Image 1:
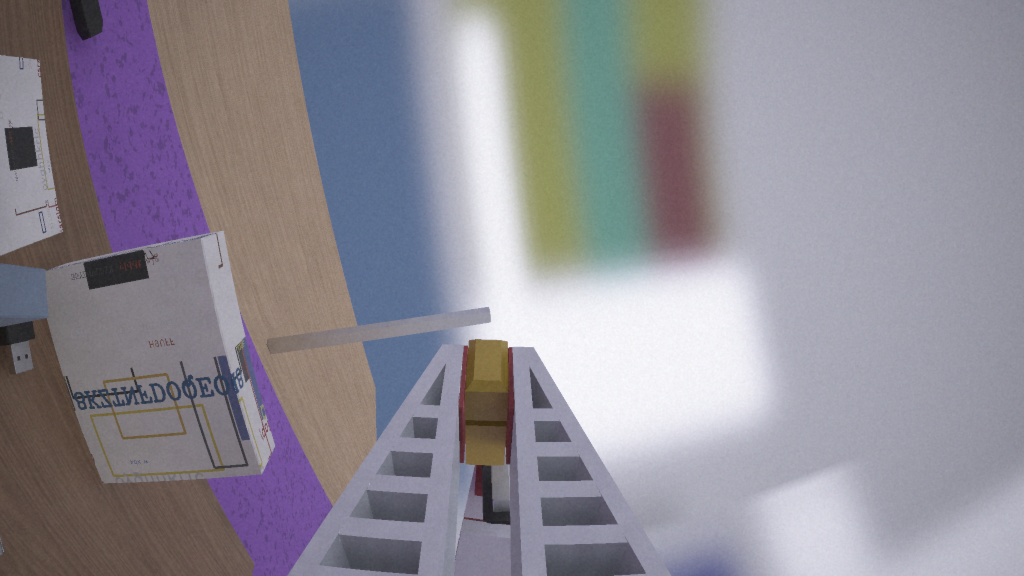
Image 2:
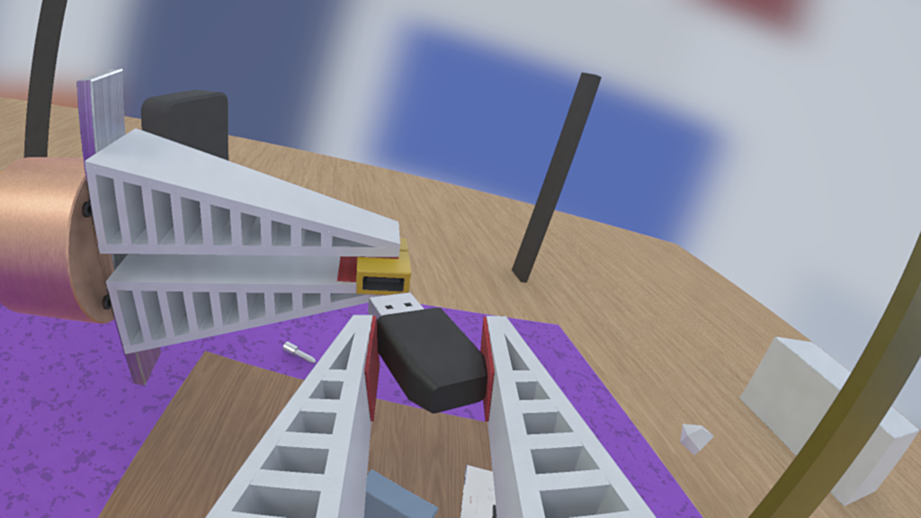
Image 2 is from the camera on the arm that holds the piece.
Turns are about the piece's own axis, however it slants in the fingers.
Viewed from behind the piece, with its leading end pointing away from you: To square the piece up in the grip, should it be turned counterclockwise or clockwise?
counterclockwise
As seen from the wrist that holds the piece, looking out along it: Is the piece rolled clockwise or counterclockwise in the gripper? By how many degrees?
9 degrees clockwise
